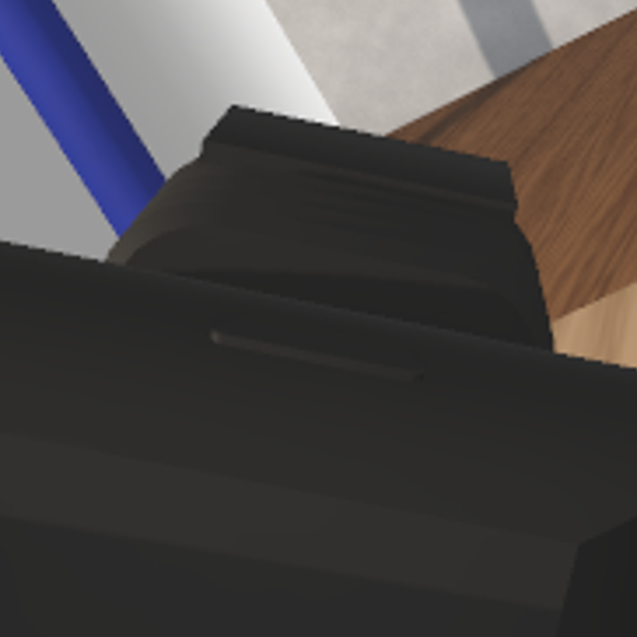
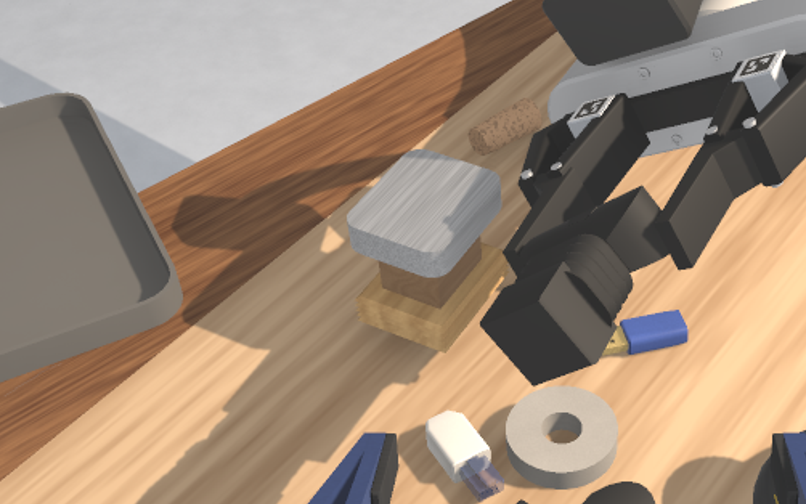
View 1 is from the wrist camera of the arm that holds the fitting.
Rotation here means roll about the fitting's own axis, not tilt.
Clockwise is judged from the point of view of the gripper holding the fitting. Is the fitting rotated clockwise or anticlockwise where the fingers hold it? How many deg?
12.1 degrees clockwise
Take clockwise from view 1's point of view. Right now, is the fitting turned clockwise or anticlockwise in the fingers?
clockwise
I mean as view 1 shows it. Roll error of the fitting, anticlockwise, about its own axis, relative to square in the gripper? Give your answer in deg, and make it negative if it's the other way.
-12.1
